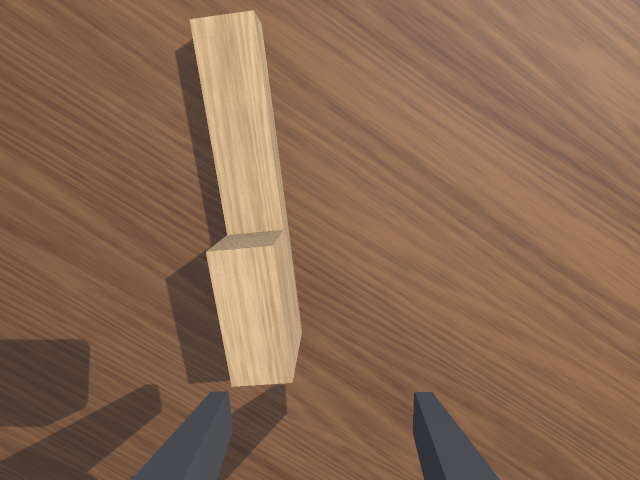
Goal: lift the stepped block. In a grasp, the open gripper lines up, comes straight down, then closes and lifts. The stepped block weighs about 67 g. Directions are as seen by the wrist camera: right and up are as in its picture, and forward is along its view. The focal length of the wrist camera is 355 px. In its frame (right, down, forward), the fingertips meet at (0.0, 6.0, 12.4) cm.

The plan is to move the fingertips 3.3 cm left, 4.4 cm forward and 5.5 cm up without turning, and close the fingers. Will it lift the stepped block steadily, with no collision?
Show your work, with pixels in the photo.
Open fingertips: (185, 250) and (319, 248)
Their height above the table: 1.7 cm
Way in: clear.
The fingers overlap it by 2.7 cm from their tips.
Width at the pads: 2.7 cm
Once gripped, the pads press on it head-on.
Weight: about 67 g
Center of mass: (255, 242), 0.1 cm horizontally from the middle of where it's gripped
The pads can hold that.
Answer: Yes

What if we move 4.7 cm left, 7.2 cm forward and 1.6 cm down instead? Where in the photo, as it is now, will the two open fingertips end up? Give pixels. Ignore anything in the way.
(178, 377) and (292, 377)

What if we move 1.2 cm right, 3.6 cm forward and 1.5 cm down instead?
(277, 405) and (418, 406)

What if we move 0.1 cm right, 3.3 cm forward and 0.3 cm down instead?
(251, 380) and (395, 380)

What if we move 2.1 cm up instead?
(230, 349) and (413, 349)

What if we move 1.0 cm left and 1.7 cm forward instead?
(216, 390) and (376, 390)

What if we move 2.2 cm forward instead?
(243, 385) and (398, 385)

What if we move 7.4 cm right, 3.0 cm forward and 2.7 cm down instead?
(415, 438) and (567, 440)

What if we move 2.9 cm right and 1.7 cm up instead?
(311, 361) and (496, 360)
